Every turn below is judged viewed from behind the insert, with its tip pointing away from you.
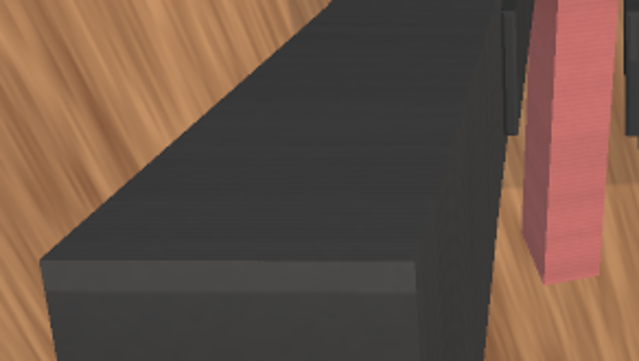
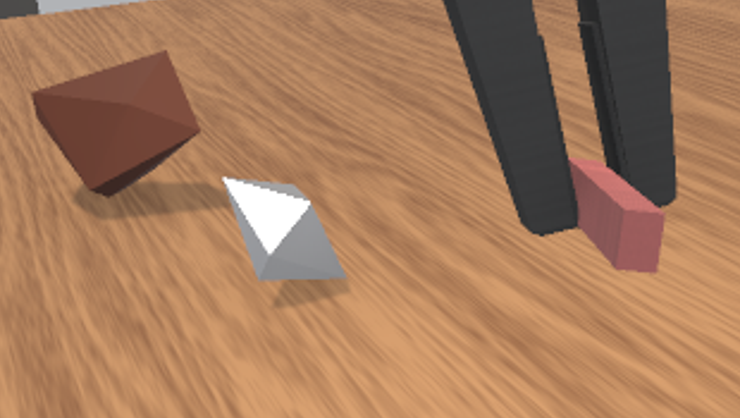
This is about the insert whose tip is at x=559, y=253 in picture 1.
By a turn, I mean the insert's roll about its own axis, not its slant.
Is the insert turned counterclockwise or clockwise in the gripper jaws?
counterclockwise
